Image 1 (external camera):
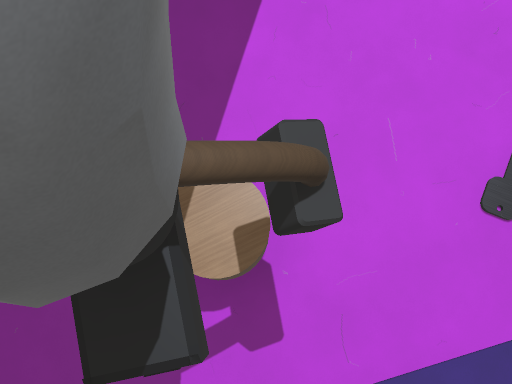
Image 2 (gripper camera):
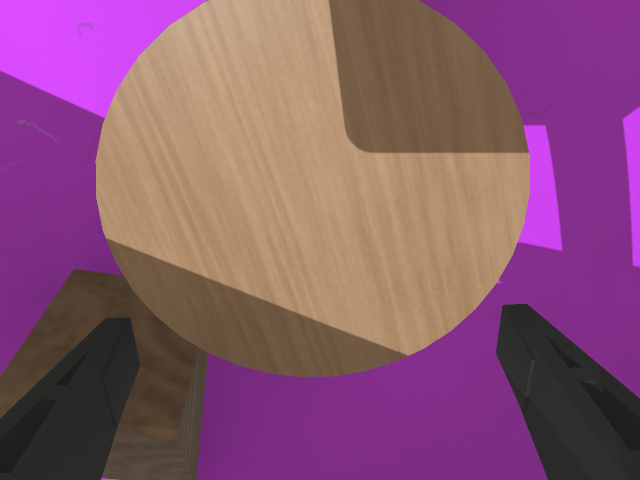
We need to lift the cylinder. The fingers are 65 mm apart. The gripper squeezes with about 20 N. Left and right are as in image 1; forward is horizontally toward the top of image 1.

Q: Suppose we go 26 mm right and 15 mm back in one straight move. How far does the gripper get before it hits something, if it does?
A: About 10 mm
